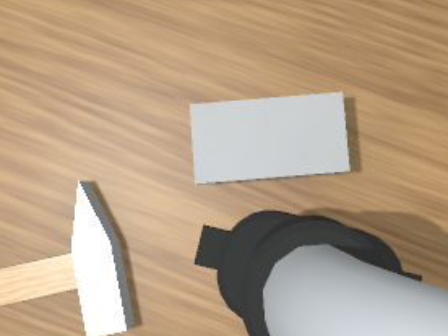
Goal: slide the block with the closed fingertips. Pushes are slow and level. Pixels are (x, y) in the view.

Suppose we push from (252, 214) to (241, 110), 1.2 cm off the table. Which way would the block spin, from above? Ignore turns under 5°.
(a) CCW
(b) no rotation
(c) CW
c

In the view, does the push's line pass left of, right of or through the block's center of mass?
Left of it

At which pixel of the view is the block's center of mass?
(269, 139)

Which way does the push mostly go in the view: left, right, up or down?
up
